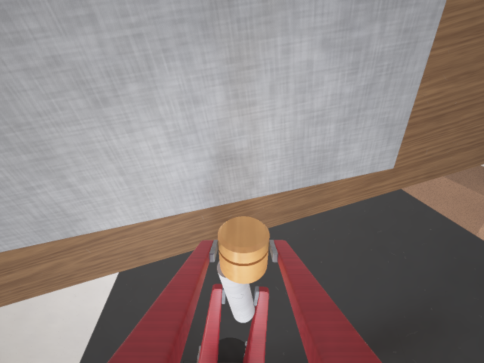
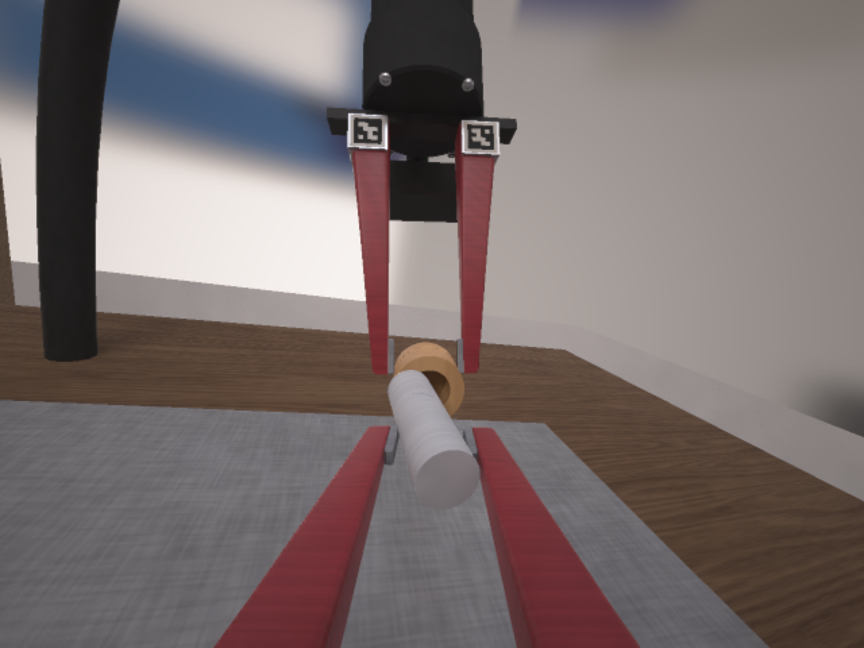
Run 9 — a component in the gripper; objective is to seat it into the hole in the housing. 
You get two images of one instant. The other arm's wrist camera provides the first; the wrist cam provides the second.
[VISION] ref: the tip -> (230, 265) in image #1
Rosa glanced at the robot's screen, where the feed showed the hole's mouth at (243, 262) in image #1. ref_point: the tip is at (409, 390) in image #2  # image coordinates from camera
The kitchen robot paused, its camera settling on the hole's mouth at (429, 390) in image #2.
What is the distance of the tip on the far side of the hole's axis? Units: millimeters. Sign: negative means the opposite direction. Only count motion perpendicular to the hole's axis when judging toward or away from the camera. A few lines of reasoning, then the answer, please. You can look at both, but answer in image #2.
Image #2: tip at (409, 390), hole at (429, 390)
Image #1: tip at (230, 265), hole at (243, 262)
Let g be the gap along the axis, d the offset away from image #2's camera, and s the offset to the right in image #2
s ≈ -7.4 mm
In image #2 it looks -1.9 mm out along the axis: 0.38 g + 0.92 d + 0.07 s = -1.9
In image #1 it looks 1.7 mm out along the axis: 0.64 g - 0.76 d + 0.11 s = 1.7
Solving: g = 1.4 mm, d = -2.1 mm
Final answer: -2.1

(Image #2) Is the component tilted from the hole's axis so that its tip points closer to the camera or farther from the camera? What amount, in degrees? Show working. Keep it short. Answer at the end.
Tip at (409, 390)
50 mm back along its center line: (447, 478)
If it were straight, that would be at (414, 471)
The difference has a component of 14.8 px farther from the camera
At about 3.85 px/mm, that's 14.8 / 3.85 = 3.8 mm
Its tail end leans asin(3.8 / 50) = 4° that way, so its tip points closer to the camera
Final answer: 4° closer
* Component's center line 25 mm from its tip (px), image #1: (237, 289)
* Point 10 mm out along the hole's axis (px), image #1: (243, 273)
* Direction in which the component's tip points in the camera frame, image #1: [-0.16, -0.85, -0.50]
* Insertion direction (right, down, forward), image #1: [0.00, -0.89, -0.46]
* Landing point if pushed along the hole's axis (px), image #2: (409, 388)
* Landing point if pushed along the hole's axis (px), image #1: (230, 263)
